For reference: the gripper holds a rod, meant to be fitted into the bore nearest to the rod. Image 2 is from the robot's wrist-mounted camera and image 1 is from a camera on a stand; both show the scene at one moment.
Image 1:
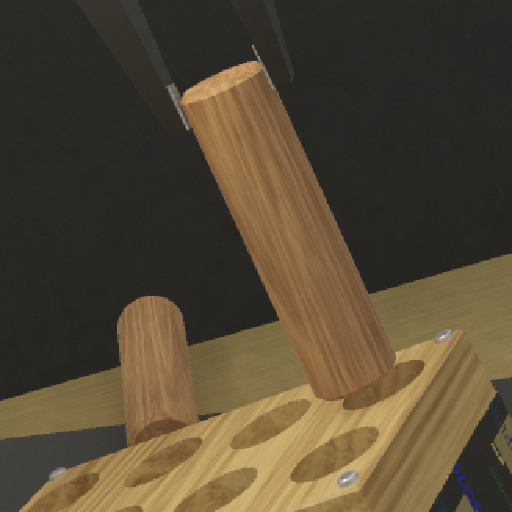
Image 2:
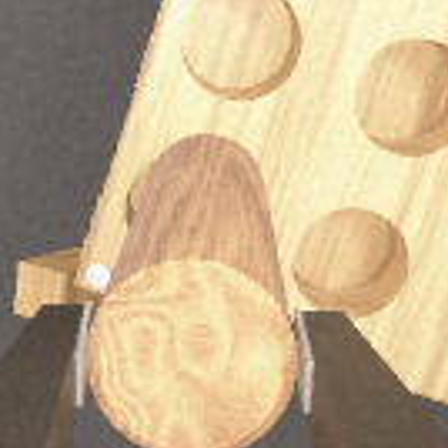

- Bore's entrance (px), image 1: (383, 384)
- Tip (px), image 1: (357, 380)
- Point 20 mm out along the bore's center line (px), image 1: (356, 331)
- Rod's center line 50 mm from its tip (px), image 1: (295, 242)
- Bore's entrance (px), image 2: (183, 210)
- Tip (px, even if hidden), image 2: (206, 190)
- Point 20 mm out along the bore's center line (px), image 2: (184, 233)
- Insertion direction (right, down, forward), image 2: [0.02, -0.18, 0.98]
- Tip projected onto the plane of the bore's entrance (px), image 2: (205, 183)
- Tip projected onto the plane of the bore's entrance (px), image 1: (367, 399)

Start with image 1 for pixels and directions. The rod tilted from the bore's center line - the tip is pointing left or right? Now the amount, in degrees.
Left, 3°

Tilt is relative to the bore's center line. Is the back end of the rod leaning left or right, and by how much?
Right, 3°

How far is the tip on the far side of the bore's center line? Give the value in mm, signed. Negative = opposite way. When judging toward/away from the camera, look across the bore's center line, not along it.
-5.8

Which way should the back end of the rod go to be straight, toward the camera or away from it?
Away from the camera, by 2°.

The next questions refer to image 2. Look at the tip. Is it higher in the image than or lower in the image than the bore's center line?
Higher

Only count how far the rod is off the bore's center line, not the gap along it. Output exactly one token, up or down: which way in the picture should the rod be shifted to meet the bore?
down

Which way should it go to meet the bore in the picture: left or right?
Left

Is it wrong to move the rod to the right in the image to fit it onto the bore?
Yes
